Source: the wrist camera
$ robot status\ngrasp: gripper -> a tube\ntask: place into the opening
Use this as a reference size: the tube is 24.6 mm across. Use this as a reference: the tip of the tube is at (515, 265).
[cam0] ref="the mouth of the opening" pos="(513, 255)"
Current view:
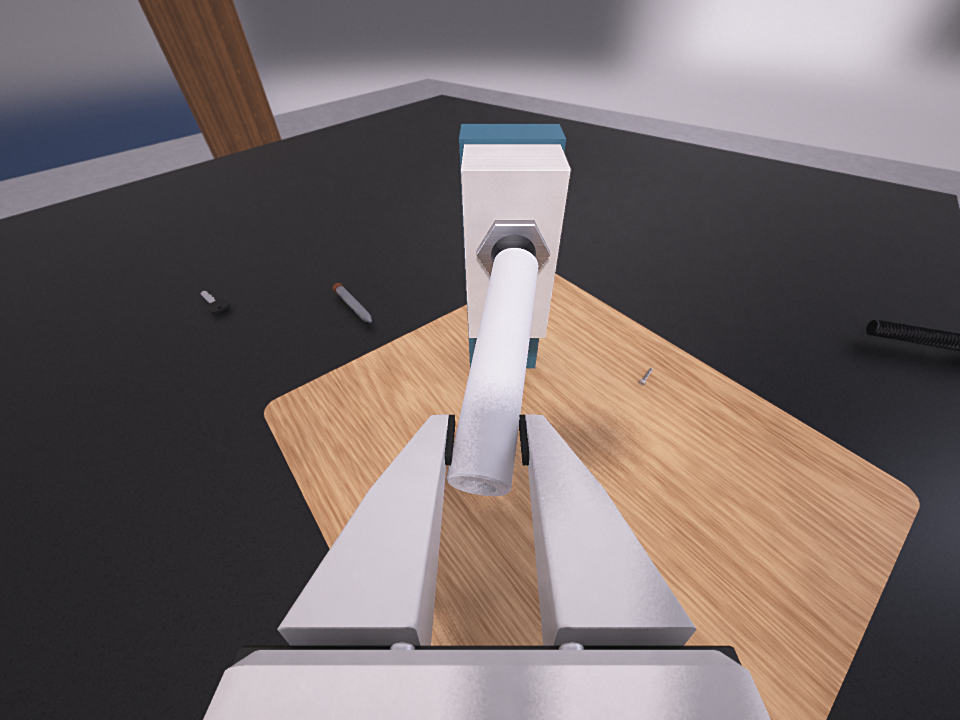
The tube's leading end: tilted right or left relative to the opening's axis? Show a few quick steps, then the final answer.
Leading end at (515, 265)
50 mm back along its center line: (503, 337)
If it were straight, that would be at (521, 326)
The difference has a component of 19.3 px left
At about 2.14 px/mm, that's 19.3 / 2.14 = 9.0 mm
Its back end leans asin(9.0 / 50) = 10° that way, so its leading end points right
So: Right
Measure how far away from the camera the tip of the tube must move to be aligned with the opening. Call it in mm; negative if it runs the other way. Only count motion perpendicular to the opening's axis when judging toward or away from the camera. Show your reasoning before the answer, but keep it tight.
Leading end at (515, 265), opening at (513, 255)
Gap along the axis ≈ 8.9 mm
Pushed straight in, it lands at (515, 257)
Its miss has a component of 2.0 px away from the camera
Scale that way ≈ 1.56 px/mm
Offset = 2.0 / 1.56 = 1.3 mm
So: -1.3
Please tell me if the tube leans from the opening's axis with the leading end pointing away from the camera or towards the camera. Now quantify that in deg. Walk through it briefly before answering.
If it were straight, the tube would be seen about 33° from end-on
It's seen about 42° from end-on
Its back end leans 42 - 33 = 9° away from the camera, so its leading end points towards the camera
So: Towards, 9°
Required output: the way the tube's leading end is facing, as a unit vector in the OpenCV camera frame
[0.16, -0.82, 0.56]
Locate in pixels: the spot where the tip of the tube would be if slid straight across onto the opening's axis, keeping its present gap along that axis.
(514, 264)
